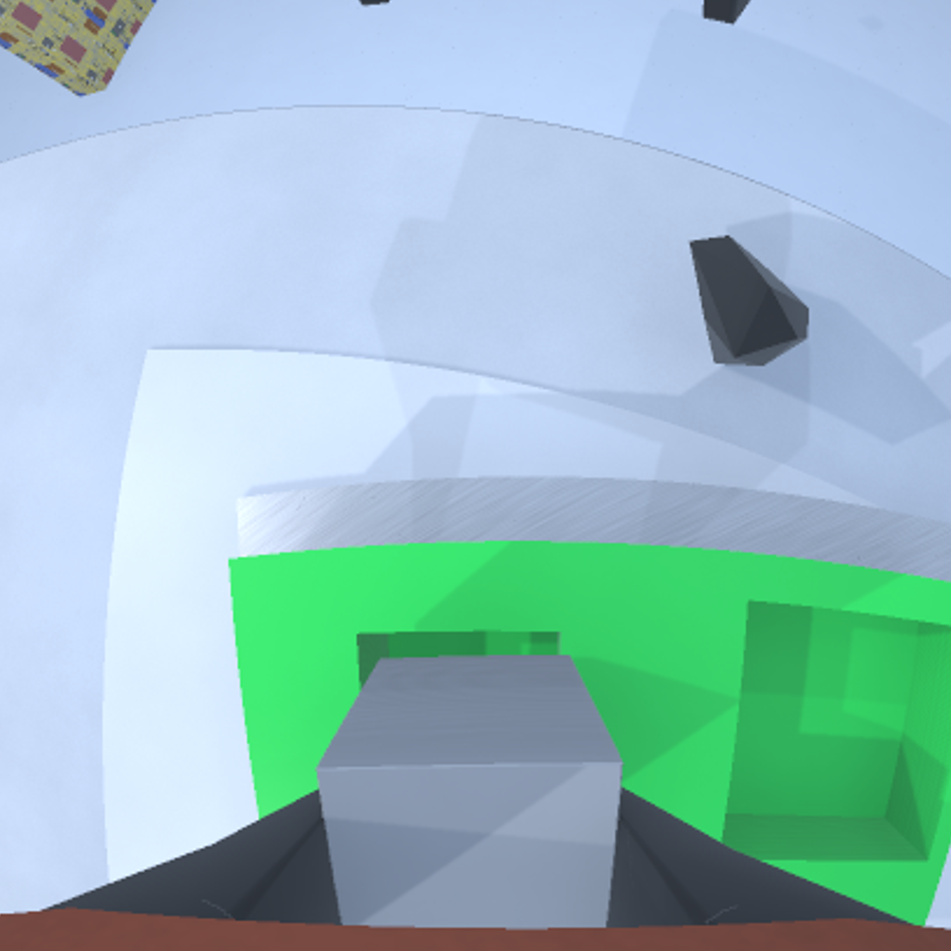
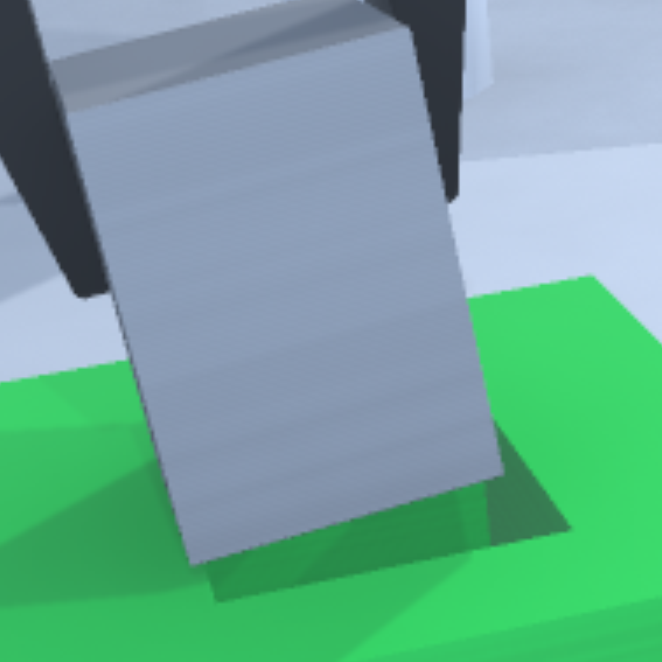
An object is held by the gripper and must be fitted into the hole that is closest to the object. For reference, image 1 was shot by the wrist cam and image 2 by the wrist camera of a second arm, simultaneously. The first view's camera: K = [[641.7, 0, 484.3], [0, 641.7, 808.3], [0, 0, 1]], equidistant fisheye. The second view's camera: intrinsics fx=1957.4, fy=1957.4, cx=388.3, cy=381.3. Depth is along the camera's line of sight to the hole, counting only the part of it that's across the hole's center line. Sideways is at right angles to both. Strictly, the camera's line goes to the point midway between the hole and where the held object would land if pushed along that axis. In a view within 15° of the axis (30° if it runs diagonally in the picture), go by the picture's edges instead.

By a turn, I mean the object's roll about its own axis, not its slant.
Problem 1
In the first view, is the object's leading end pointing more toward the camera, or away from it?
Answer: away
